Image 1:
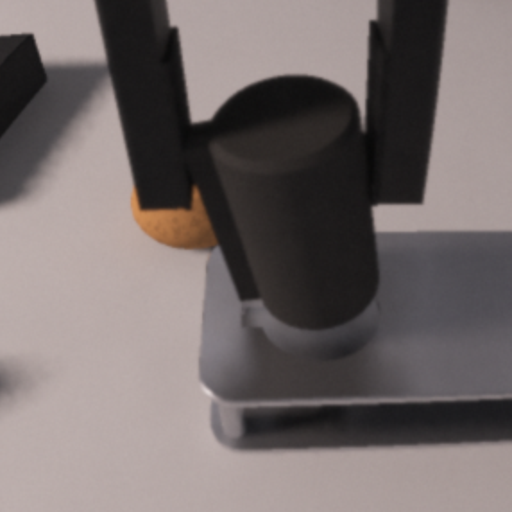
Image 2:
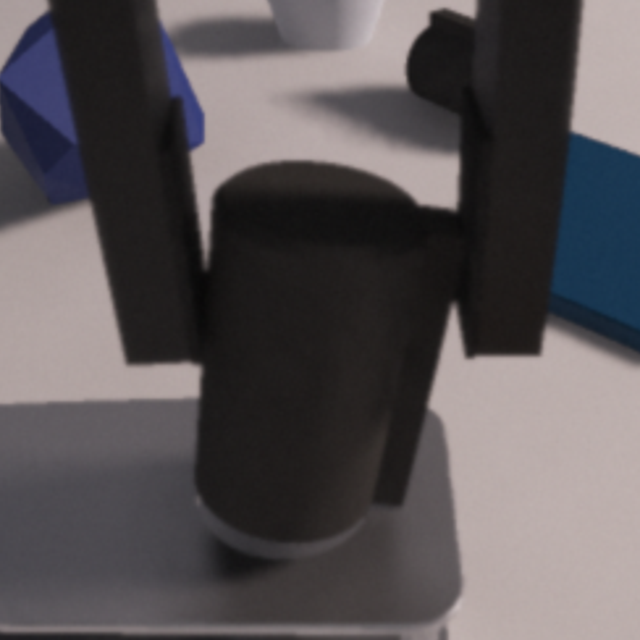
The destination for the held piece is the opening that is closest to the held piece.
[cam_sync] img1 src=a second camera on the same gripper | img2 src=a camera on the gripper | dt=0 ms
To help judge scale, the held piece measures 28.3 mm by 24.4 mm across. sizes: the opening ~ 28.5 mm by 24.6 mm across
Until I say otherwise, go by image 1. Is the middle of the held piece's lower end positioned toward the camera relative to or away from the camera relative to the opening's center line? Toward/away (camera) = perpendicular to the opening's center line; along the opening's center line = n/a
away
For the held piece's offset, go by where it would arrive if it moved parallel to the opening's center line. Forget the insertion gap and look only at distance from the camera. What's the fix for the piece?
Move it toward the camera.
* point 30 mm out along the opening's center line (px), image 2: (277, 322)
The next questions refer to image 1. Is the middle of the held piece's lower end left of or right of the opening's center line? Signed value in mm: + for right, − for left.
-0.2
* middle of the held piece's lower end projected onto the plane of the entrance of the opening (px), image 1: (319, 299)
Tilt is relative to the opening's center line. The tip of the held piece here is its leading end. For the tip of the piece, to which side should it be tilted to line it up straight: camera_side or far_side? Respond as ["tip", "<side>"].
["tip", "camera_side"]
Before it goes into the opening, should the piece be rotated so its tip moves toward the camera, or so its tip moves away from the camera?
It should be rotated so its tip moves toward the camera.
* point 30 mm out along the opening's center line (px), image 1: (319, 198)
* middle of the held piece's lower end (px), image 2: (283, 486)
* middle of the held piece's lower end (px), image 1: (319, 283)
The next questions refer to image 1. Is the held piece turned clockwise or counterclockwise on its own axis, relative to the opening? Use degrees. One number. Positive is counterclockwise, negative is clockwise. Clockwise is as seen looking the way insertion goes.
0
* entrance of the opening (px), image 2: (284, 492)
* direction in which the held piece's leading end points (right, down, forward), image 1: [0.26, 0.51, 0.82]
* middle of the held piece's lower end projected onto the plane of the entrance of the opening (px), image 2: (284, 510)
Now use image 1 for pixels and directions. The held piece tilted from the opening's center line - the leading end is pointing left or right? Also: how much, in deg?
right, 7 degrees
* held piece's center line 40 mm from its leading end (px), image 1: (284, 128)
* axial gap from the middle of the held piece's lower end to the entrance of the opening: 4.9 mm
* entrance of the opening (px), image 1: (320, 312)
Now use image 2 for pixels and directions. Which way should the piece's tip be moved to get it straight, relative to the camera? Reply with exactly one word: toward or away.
away
